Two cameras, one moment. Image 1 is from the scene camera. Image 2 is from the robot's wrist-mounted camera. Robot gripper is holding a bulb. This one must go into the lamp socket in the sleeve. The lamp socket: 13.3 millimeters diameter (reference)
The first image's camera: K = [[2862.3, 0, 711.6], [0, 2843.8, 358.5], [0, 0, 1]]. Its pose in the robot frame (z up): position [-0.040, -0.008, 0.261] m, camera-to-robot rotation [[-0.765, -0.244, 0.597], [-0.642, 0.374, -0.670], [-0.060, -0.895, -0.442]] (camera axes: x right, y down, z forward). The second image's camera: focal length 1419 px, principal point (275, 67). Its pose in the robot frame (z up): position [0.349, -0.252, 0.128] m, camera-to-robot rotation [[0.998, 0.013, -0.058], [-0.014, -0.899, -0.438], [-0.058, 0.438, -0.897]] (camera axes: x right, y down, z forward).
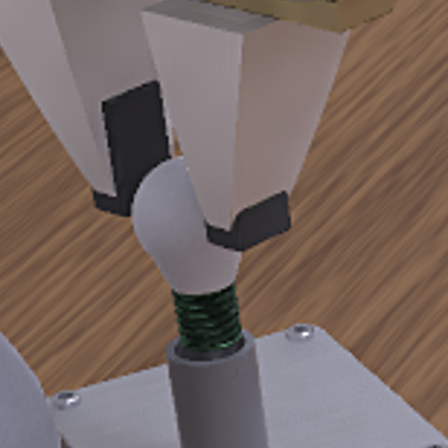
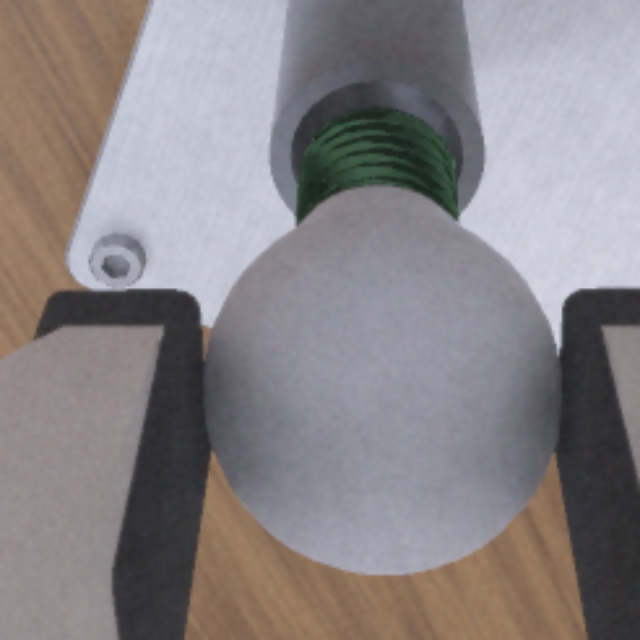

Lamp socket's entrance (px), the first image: (210, 345)
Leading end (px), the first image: (211, 339)
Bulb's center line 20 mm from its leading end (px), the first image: (196, 241)
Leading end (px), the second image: (376, 171)
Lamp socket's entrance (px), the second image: (376, 157)
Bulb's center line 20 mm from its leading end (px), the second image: (379, 331)
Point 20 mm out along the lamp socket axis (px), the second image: (378, 312)
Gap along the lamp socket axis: 1.1 mm
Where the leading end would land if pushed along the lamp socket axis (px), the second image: (376, 164)
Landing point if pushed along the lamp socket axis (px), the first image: (212, 344)
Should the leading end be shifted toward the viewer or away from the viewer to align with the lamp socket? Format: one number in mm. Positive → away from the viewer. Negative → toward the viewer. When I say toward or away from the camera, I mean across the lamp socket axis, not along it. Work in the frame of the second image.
-0.6
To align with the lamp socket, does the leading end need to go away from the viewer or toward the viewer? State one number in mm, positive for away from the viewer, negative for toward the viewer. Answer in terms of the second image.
-0.6
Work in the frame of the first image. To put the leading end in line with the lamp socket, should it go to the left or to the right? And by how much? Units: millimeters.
0.5 mm left
